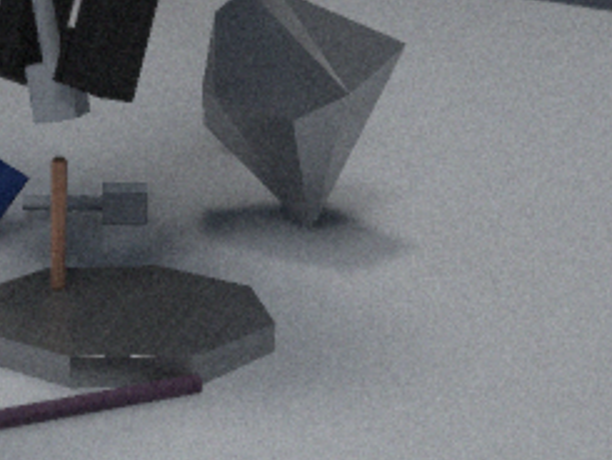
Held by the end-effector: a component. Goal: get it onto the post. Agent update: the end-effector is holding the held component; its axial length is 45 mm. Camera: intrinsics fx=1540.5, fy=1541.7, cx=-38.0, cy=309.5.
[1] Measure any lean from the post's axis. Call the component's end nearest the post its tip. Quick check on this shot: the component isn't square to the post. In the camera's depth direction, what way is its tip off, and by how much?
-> Toward the camera, 6°
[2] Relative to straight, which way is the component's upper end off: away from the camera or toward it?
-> Its upper end is off away from the camera.
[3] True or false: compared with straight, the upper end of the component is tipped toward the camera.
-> False
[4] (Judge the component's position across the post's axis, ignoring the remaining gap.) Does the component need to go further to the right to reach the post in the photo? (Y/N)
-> N
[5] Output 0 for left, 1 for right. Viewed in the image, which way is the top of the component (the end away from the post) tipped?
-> 0
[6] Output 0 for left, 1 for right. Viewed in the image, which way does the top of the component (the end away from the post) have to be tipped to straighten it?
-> 1
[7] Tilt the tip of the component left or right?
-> Left
